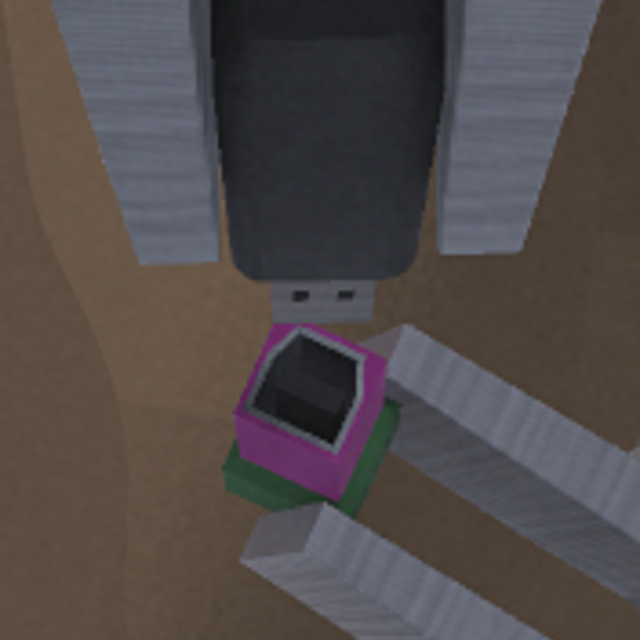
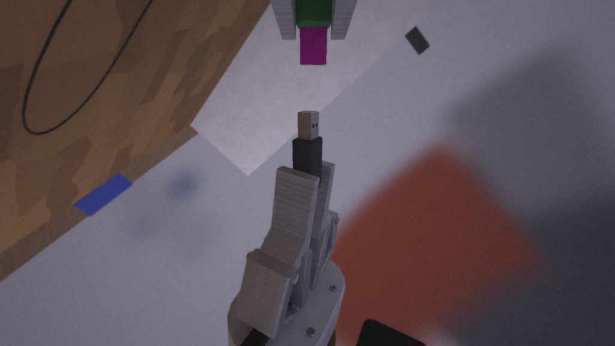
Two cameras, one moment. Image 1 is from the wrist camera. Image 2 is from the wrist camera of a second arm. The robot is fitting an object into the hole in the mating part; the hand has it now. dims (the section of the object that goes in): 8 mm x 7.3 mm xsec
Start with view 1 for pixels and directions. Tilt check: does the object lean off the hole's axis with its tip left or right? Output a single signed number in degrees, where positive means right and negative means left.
-1
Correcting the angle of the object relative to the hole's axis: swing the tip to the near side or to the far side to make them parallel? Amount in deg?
0 degrees
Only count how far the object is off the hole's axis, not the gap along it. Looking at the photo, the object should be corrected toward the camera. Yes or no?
Yes
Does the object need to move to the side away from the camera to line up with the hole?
No
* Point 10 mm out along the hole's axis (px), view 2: (312, 89)
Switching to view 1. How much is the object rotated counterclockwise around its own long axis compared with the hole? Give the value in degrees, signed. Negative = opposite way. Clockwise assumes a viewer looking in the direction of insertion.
+26
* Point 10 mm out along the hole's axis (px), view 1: (309, 346)
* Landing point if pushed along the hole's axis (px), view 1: (321, 364)
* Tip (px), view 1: (321, 277)
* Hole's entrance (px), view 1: (310, 386)
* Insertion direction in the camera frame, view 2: [0.00, -0.92, -0.38]
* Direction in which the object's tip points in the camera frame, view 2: [0.00, -0.93, -0.37]
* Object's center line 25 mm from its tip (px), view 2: (307, 164)
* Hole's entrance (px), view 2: (313, 64)
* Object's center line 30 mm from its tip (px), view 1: (327, 72)
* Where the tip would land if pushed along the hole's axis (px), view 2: (307, 64)
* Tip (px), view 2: (307, 111)
